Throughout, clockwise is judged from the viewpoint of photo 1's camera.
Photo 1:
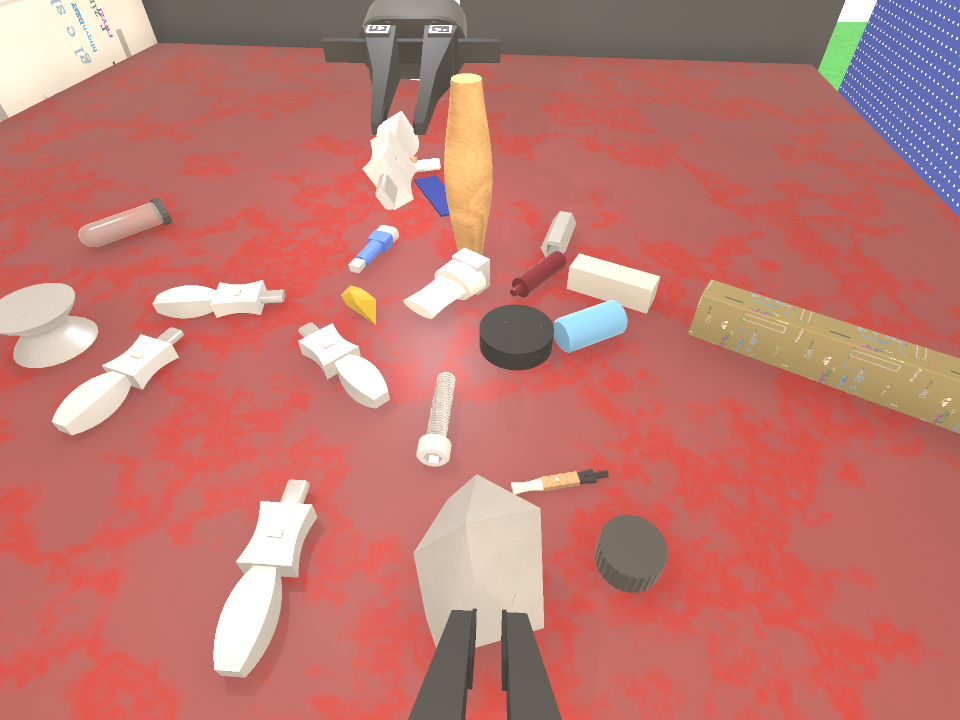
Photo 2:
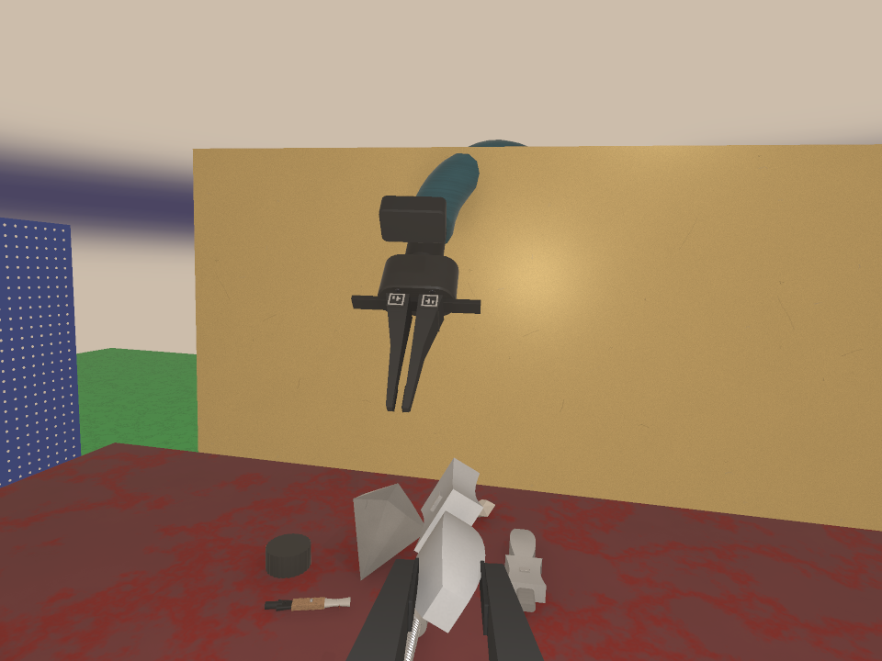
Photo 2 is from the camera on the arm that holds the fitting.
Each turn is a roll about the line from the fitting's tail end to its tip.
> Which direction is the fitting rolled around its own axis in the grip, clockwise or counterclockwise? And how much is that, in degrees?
Counterclockwise, 30°

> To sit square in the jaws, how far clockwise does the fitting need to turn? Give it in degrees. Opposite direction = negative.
+30
